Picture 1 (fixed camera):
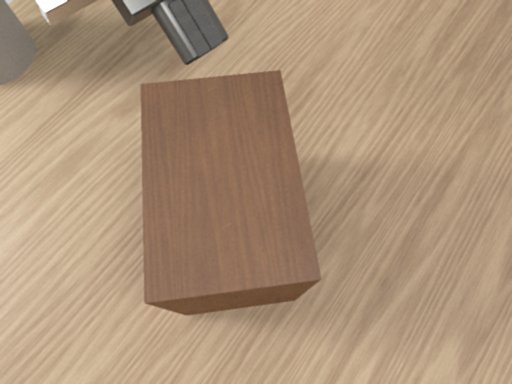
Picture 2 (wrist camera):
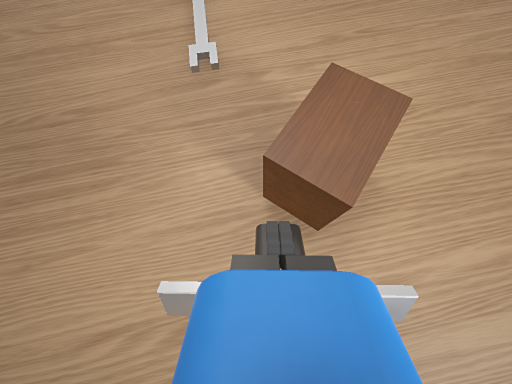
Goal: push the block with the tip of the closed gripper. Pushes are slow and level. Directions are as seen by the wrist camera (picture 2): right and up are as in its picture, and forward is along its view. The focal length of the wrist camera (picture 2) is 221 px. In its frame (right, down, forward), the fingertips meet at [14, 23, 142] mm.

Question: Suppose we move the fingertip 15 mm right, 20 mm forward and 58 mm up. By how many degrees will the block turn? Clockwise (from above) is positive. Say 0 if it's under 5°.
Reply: 15

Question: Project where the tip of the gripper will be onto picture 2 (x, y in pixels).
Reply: [295, 144]

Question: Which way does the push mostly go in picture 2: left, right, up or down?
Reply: up

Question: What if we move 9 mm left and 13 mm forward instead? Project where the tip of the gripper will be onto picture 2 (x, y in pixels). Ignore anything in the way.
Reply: [263, 225]

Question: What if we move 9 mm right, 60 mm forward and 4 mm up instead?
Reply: [281, 213]
